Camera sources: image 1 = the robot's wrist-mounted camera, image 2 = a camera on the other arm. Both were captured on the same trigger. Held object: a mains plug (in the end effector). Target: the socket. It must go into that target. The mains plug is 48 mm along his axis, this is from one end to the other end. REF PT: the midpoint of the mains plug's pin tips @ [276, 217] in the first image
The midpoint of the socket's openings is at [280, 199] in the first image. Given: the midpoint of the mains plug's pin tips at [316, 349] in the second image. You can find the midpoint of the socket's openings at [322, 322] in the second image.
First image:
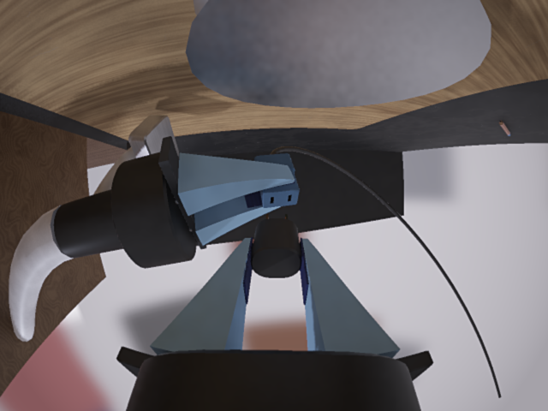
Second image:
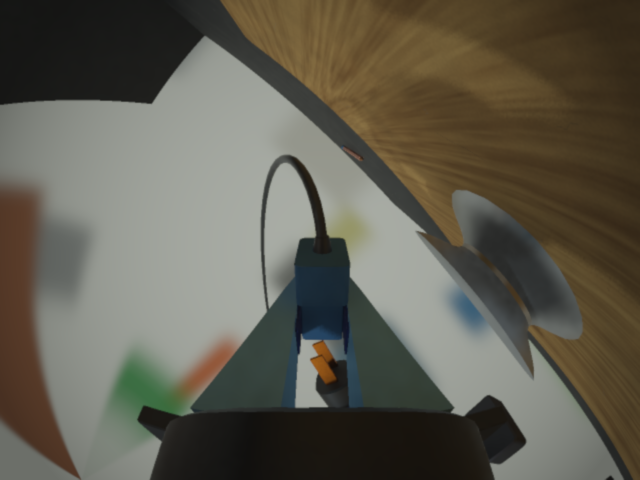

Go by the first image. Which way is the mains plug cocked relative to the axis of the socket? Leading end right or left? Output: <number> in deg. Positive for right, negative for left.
6

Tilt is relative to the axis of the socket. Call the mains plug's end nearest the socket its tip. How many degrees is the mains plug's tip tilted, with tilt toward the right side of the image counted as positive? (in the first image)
6°

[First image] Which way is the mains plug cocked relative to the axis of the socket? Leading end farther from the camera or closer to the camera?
Farther

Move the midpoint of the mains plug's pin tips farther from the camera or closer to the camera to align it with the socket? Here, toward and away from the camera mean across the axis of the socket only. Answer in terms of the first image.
Closer

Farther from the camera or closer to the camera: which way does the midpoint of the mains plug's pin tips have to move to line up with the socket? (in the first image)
Closer

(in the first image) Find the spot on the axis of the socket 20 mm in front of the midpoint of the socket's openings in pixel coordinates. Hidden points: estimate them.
[286, 222]

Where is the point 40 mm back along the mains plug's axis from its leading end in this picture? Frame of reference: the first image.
[276, 255]

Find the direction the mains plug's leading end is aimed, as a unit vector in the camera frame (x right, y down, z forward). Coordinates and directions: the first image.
[0.01, -0.47, 0.88]

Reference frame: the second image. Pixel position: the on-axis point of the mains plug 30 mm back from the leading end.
[342, 388]

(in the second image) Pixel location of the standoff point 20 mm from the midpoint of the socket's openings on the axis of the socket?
[322, 350]

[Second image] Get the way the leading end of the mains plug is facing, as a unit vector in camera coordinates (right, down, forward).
[-0.45, -0.88, -0.16]

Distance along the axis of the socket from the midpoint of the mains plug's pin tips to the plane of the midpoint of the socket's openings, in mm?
13.2 mm

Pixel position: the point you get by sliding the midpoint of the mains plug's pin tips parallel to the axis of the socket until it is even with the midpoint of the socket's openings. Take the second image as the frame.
[316, 329]

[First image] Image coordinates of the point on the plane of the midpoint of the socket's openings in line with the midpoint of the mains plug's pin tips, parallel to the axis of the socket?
[273, 202]
